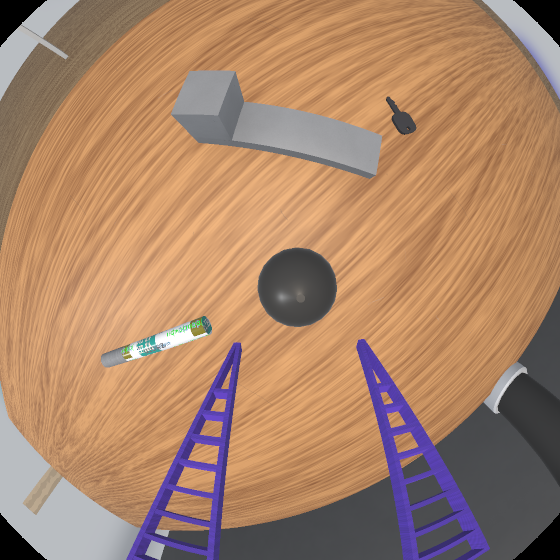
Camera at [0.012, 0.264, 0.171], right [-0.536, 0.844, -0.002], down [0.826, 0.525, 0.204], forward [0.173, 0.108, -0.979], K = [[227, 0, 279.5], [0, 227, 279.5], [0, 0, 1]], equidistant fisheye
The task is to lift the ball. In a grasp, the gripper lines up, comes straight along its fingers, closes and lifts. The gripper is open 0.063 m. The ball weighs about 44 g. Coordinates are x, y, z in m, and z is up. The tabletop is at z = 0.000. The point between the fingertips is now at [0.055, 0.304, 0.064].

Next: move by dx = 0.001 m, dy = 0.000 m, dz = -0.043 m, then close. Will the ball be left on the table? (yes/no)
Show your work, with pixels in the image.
Open fingertips: [249, 318] and [337, 316]
Their height above the table: 0.021 m
Way in: clear.
The fingers overlap it by 0.012 m from their tips.
They only catch its edge, so the first finger pushes it aside.
Answer: yes

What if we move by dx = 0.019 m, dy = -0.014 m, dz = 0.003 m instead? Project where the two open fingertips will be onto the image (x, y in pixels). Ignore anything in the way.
[202, 359] and [317, 361]

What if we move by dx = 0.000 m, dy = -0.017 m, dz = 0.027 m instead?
[198, 355] and [347, 355]

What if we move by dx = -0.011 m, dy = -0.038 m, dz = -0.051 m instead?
[216, 274] and [303, 273]

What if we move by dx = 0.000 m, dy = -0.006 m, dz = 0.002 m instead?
[231, 342] and [350, 340]

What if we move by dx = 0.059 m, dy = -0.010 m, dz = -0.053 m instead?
[208, 360] and [283, 363]

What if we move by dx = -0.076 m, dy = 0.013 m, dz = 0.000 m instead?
[344, 236] and [444, 242]

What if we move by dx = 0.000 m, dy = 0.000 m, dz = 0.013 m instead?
[237, 358] and [364, 354]

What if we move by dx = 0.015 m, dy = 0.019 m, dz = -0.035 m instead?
[261, 351] and [348, 348]
